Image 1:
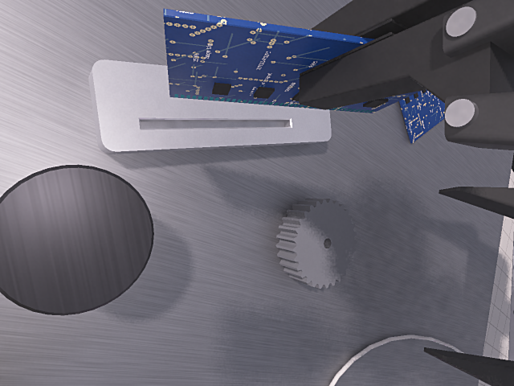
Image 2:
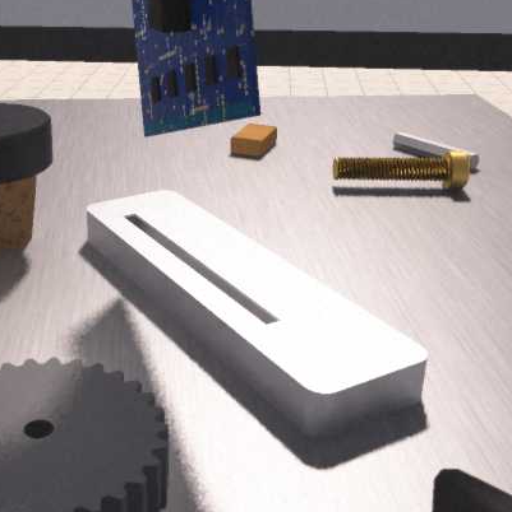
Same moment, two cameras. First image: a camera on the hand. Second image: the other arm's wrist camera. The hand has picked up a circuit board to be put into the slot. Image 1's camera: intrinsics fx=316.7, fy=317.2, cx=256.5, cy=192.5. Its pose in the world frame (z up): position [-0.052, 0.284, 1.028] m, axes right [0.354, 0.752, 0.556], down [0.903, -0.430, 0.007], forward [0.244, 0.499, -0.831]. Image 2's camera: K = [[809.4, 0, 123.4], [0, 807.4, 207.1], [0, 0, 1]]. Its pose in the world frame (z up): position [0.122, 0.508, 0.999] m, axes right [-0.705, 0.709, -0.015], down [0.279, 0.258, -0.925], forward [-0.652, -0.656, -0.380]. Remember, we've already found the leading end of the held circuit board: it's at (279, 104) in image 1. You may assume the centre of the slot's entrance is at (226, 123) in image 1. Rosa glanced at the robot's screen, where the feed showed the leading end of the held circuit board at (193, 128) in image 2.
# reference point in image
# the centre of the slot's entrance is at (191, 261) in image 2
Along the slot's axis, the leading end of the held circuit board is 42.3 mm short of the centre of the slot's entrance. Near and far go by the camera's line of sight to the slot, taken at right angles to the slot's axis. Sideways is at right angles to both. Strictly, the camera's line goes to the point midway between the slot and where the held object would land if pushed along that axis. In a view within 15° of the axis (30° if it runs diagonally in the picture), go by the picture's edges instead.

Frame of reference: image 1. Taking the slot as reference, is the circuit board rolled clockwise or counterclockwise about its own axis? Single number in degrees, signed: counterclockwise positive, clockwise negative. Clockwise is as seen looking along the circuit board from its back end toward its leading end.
-8
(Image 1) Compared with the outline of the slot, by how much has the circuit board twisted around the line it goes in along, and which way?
Clockwise, 8°.
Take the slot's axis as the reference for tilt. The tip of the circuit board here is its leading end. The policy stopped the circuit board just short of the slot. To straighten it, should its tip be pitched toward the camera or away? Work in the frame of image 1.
Its tip should be pitched toward the camera.
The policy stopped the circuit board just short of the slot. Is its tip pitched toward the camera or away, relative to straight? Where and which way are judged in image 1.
Its tip is pitched away from the camera.
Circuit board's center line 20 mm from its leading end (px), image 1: (298, 85)
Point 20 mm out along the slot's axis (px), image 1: (248, 115)
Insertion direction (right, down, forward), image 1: [-0.56, -0.01, 0.83]
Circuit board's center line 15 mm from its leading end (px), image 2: (188, 75)
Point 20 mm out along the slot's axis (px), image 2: (192, 200)
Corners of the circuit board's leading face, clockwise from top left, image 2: (146, 136), (251, 116), (257, 116), (150, 136)
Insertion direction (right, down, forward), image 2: [0.02, 0.92, 0.38]
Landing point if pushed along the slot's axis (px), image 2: (190, 260)
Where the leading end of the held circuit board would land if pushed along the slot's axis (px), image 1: (226, 123)
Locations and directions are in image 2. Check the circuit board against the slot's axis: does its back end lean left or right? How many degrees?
6° left
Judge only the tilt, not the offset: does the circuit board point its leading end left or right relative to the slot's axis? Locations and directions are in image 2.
Right
